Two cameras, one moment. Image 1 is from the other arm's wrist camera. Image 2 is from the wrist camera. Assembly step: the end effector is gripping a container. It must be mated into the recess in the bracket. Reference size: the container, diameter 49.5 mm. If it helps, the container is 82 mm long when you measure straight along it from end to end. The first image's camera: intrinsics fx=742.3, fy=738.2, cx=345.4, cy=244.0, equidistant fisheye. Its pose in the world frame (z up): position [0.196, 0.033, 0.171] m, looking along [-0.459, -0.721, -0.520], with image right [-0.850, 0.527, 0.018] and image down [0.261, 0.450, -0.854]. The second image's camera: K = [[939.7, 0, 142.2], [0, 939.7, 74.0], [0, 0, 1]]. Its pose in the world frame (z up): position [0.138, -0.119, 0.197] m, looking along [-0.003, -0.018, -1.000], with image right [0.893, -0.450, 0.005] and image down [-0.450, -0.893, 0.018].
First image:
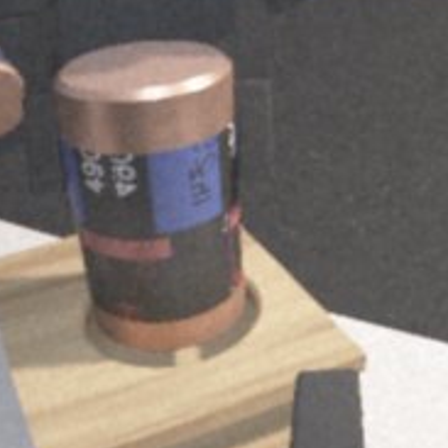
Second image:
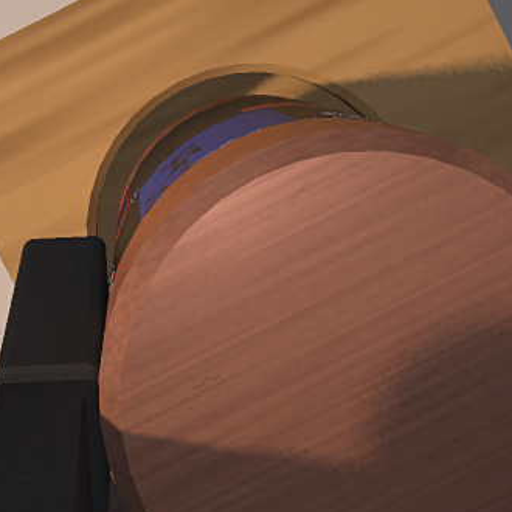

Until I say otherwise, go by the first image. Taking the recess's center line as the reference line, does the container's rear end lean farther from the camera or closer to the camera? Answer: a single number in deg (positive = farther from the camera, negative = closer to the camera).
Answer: 0
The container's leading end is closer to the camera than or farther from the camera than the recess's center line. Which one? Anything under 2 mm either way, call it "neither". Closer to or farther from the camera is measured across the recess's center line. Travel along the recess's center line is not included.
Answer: neither
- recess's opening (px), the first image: (169, 307)
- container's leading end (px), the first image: (169, 307)
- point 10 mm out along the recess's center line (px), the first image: (166, 282)
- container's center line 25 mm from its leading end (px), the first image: (160, 241)
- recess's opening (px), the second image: (255, 232)
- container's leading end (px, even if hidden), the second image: (255, 232)
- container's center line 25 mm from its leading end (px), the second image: (276, 263)
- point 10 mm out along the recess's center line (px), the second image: (263, 243)
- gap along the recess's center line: 0.01 cm
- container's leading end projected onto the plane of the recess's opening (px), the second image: (255, 232)
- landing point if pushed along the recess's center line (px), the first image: (169, 307)
